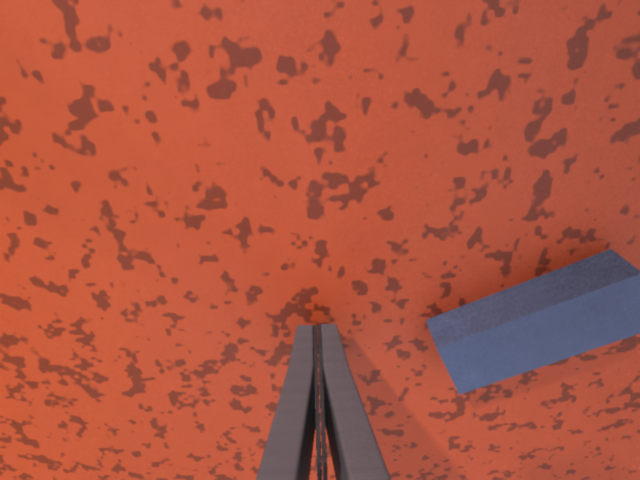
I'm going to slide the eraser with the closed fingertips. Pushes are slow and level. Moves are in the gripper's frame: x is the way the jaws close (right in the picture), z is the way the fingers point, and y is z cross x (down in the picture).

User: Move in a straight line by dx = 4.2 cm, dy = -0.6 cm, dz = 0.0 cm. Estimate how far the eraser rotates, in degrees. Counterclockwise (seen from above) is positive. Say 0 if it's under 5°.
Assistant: 0

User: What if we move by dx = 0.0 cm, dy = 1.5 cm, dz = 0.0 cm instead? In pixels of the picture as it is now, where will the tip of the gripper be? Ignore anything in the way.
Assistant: [319, 386]

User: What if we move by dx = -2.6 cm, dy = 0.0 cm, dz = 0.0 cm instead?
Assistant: [234, 356]

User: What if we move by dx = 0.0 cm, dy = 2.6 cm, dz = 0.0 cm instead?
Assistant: [319, 407]

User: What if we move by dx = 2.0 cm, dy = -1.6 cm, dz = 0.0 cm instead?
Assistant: [384, 309]
